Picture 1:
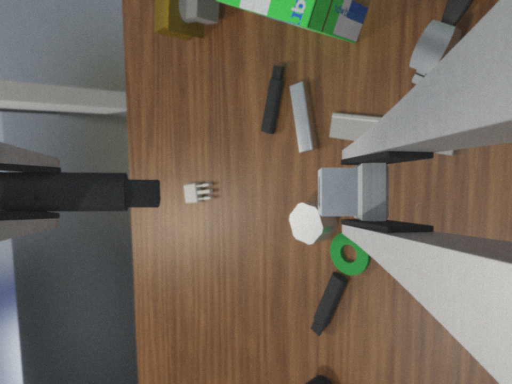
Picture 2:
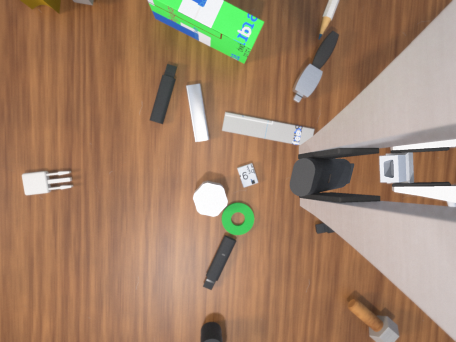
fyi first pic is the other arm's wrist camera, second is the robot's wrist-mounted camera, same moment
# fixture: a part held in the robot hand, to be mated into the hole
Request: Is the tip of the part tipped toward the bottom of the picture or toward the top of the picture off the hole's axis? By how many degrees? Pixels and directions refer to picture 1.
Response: Down, 0.1°
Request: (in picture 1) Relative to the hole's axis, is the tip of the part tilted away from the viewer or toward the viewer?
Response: Away
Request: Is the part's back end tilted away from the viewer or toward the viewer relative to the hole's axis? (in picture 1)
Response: Toward
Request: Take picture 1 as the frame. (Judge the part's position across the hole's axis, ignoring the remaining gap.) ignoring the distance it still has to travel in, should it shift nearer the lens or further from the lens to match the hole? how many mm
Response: further from the lens, 2.9 mm
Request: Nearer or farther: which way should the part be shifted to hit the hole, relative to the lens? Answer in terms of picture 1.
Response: Farther
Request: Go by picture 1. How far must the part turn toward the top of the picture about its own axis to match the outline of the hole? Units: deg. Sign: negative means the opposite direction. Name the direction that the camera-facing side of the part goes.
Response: 16.5
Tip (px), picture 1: (159,192)
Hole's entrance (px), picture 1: (319,191)
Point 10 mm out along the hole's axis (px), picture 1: (292,191)
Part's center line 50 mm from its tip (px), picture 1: (19,191)
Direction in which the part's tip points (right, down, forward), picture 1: [0.99, 0.00, 0.13]
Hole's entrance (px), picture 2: (388,168)
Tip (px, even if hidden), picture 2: (347,172)
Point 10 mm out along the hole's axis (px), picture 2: (382,169)
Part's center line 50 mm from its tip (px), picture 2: (312,176)
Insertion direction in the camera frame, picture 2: [0.72, -0.04, 0.69]
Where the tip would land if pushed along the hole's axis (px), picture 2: (393,168)
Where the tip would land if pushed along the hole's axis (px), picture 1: (319,192)
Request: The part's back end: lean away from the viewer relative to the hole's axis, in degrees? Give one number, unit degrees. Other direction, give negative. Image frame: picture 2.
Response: -11.8
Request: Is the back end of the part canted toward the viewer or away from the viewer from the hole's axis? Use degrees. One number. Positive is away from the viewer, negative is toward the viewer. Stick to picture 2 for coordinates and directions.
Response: -11.8
